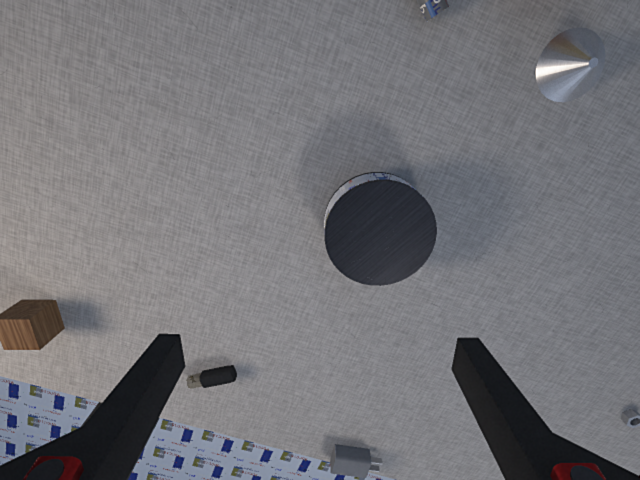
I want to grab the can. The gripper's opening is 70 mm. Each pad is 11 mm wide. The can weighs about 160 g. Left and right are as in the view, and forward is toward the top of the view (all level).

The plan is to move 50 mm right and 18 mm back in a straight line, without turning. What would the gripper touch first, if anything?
Nothing
